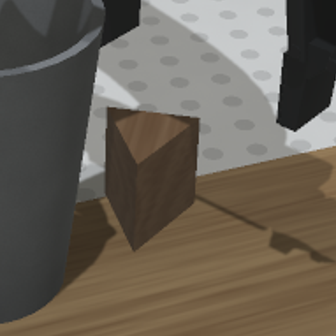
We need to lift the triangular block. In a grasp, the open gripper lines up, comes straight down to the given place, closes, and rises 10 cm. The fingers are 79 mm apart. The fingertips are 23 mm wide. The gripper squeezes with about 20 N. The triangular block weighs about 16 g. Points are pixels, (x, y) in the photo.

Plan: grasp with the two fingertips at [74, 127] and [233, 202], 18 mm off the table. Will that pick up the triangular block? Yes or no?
Yes
